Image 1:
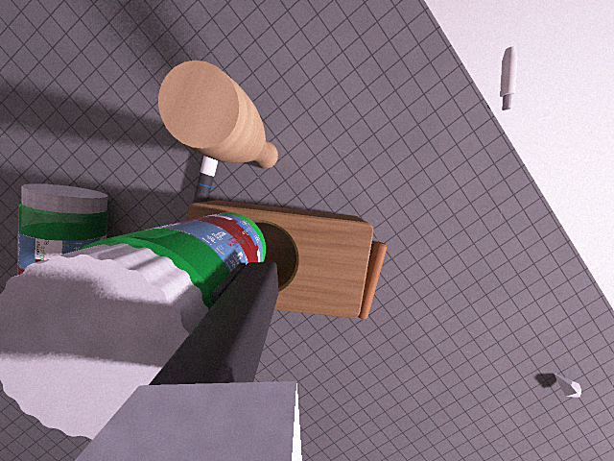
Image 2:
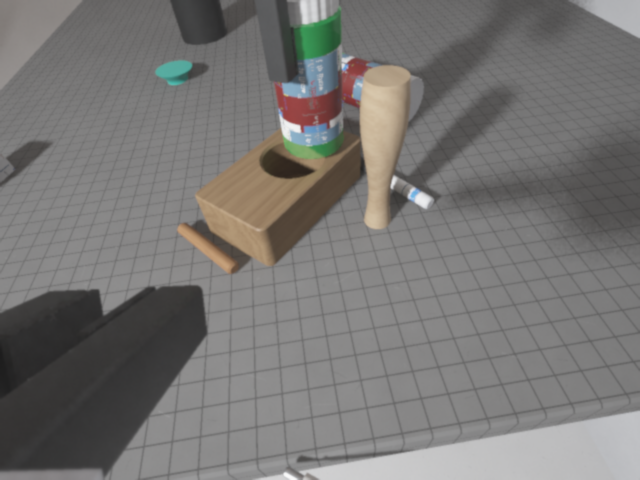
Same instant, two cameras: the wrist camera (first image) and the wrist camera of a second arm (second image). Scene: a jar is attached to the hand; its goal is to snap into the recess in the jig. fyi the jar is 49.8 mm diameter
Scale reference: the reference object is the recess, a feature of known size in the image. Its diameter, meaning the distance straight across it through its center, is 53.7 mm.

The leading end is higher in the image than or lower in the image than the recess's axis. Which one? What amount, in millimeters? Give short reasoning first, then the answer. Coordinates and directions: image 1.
Leading end at (230, 247), recess at (259, 259)
Gap along the axis ≈ 5.6 mm
Pushed straight in, it lands at (233, 245)
Its miss has a component of 13.2 px up in the image
Scale that way ≈ 1.34 px/mm
Offset = 13.2 / 1.34 = 9.9 mm
=> higher, 9.9 mm

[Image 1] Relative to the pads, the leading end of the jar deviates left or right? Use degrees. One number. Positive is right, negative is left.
-2

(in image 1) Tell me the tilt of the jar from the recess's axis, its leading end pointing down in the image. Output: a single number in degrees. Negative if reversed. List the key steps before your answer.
Leading end at (230, 247)
50 mm back along its center line: (201, 269)
If it were straight, that would be at (198, 272)
The difference has a component of 2.7 px up in the image
At about 1.94 px/mm, that's 2.7 / 1.94 = 1.4 mm
Its tail end leans asin(1.4 / 50) = 2° that way, so its leading end points down in the image
=> 2

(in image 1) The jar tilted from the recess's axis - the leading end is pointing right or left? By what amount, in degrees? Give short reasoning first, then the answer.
Leading end at (230, 247)
50 mm back along its center line: (201, 269)
If it were straight, that would be at (198, 272)
The difference has a component of 3.3 px right
At about 2.01 px/mm, that's 3.3 / 2.01 = 1.6 mm
Its tail end leans asin(1.6 / 50) = 2° that way, so its leading end points left
=> left, 2°

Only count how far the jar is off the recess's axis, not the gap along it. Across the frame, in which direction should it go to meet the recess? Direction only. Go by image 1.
right

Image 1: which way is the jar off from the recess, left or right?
left
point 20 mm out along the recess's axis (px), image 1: (253, 268)
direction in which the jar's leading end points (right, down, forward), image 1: [-0.01, -0.15, 0.99]
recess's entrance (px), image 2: (293, 156)
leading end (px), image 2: (313, 141)
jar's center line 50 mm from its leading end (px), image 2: (308, 85)
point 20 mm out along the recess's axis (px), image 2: (289, 136)
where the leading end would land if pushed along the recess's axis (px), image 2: (314, 147)

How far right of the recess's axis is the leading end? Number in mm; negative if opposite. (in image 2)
19.0

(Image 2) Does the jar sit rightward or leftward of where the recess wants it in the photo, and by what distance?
Rightward, 19.0 mm

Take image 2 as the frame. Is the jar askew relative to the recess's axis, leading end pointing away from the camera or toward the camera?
away

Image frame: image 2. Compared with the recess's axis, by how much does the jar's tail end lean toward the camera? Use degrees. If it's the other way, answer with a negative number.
2
